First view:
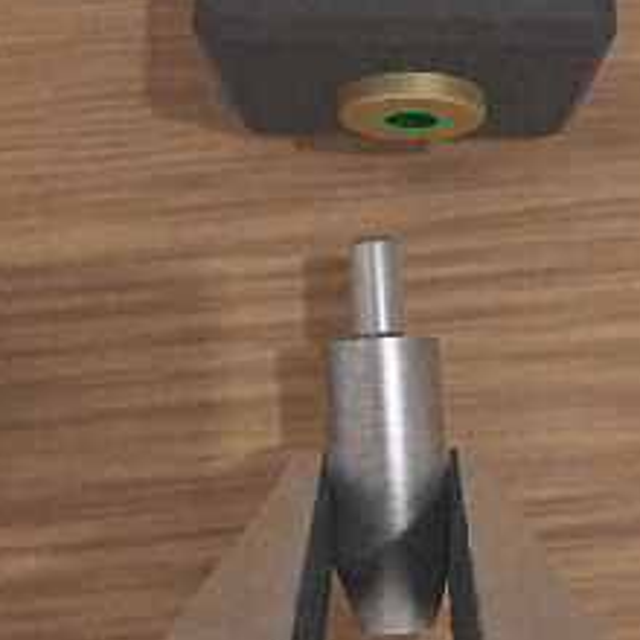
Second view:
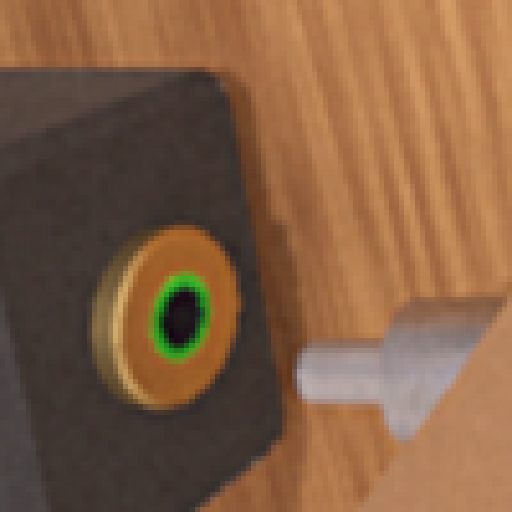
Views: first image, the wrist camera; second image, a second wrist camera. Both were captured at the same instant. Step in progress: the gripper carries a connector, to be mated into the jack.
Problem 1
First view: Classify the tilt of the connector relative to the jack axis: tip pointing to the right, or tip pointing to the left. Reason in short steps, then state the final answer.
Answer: Tip at (373, 238)
30 mm back along its center line: (391, 526)
If it were straight, that would be at (369, 527)
The difference has a component of 21.8 px to the right
At about 9.77 px/mm, that's 21.8 / 9.77 = 2.2 mm
Its tail end leans asin(2.2 / 30) = 4° that way, so its tip points to the left
So: Left
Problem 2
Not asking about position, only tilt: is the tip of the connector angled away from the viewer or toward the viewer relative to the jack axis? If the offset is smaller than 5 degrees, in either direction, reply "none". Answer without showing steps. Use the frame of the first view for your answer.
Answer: none
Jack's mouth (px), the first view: (411, 120)
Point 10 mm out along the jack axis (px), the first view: (410, 211)
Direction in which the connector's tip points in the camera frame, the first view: [-0.06, -0.99, 0.11]
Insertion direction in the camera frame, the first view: [0.01, -0.99, 0.15]
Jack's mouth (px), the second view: (181, 317)
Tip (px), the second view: (309, 371)
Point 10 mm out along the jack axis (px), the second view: (273, 325)
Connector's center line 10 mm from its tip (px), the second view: (409, 371)
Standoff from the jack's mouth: 13.0 mm
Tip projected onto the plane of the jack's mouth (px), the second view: (188, 358)
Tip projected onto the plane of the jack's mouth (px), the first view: (375, 119)
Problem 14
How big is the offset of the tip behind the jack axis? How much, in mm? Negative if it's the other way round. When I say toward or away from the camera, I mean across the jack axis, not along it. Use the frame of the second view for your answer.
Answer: 1.8
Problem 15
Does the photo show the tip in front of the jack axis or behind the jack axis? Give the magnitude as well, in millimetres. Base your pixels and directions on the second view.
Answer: Behind, 1.8 mm
